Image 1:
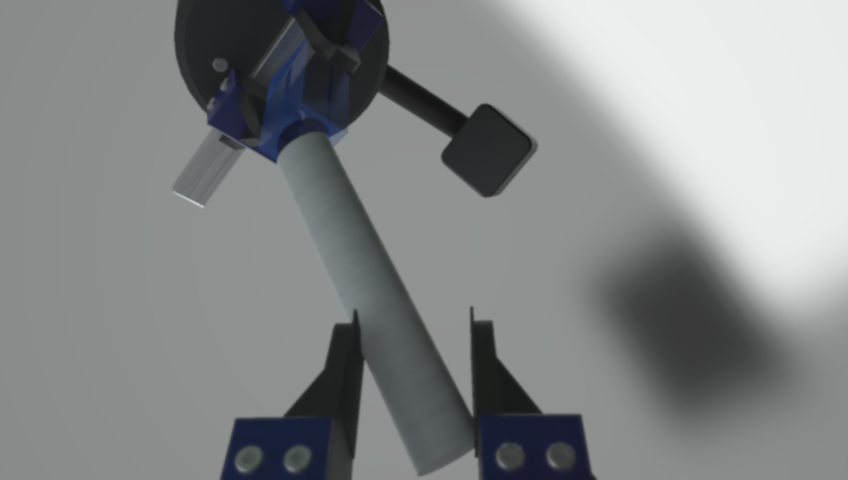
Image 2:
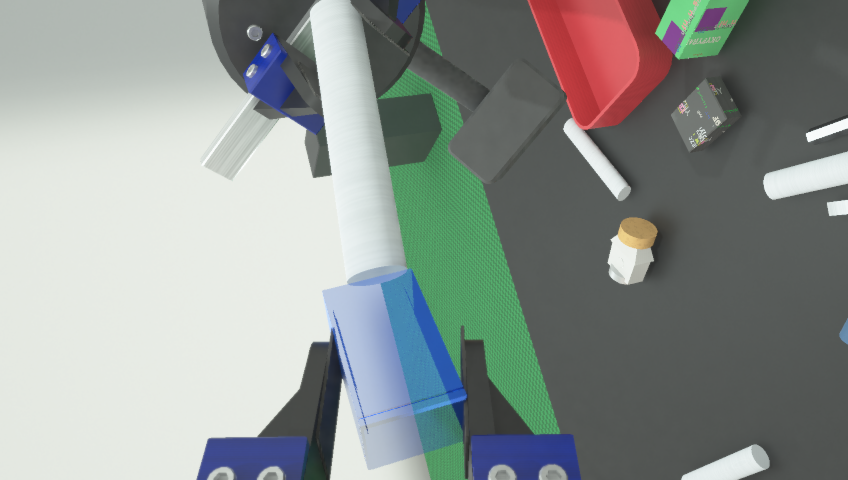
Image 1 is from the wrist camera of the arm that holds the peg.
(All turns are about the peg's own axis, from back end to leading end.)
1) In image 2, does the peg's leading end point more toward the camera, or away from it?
Toward
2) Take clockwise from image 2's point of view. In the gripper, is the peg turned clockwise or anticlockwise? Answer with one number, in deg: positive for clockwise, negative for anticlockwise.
21
